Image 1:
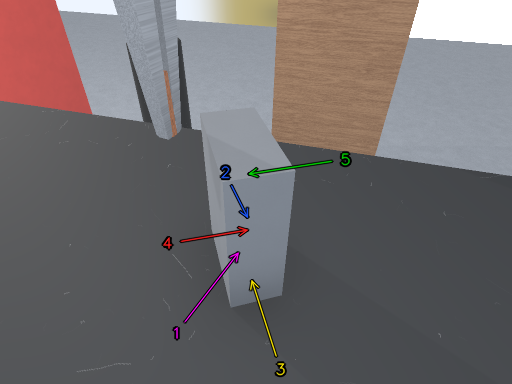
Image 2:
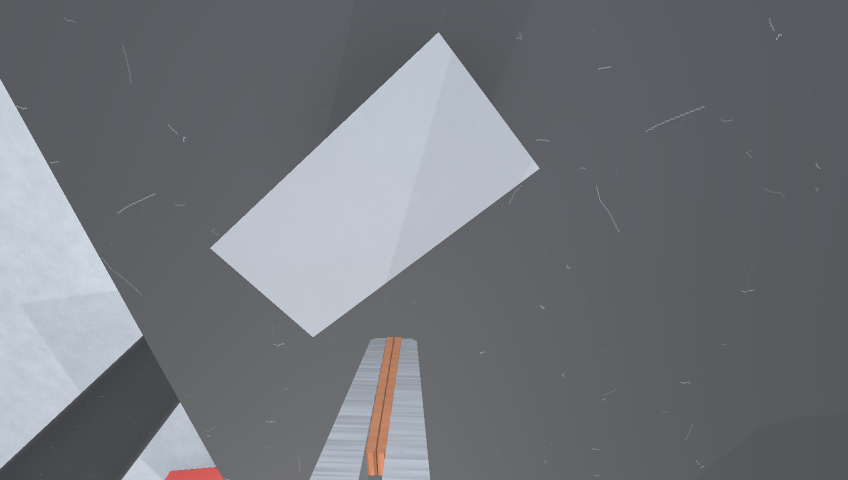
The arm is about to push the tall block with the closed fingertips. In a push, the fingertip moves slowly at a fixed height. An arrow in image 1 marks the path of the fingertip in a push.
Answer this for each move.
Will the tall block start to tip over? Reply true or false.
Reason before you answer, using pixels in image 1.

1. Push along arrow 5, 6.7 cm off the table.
Center of mass: (242, 207)
Path: (331, 161) to (249, 173)
The push is 6.7 cm up, and the edge of the base is 1.5 cm past the center of mass.
Tipping takes table friction over about 0.2, and most tables have more.
Answer: true
